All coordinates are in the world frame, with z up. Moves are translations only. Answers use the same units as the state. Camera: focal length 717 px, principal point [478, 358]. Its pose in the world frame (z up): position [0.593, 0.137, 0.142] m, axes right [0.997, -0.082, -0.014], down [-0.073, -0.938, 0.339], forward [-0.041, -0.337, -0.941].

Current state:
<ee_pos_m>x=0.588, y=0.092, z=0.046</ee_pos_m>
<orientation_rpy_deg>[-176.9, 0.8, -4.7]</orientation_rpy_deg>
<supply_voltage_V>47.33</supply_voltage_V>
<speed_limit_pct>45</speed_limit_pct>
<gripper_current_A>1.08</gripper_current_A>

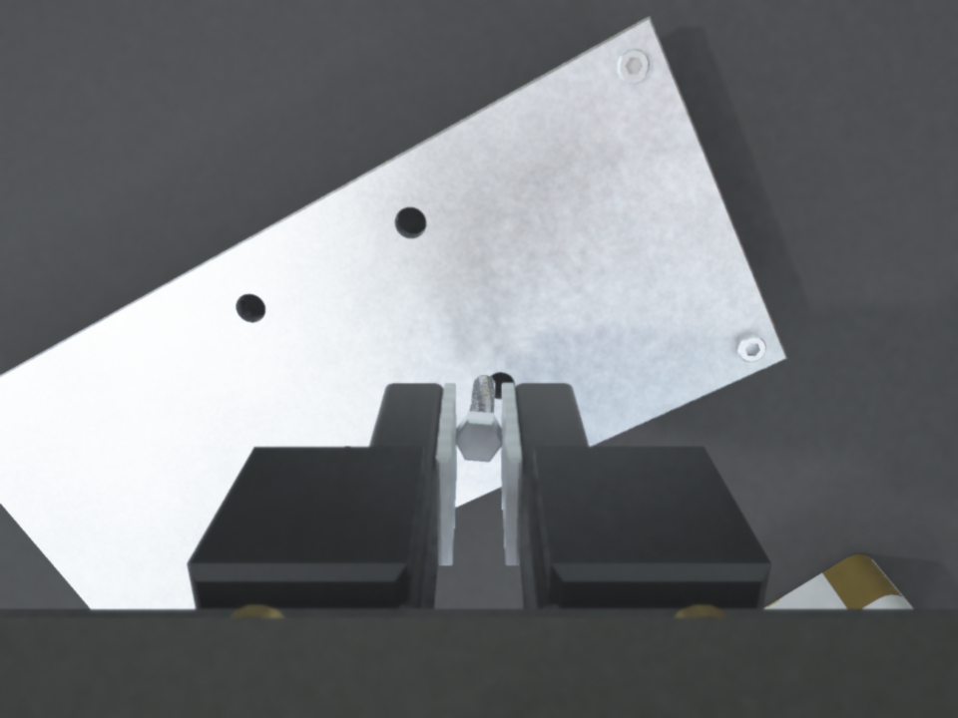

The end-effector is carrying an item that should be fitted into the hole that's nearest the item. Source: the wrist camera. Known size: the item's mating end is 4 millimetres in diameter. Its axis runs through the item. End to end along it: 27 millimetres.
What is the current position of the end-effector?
x=0.588, y=0.092, z=0.046
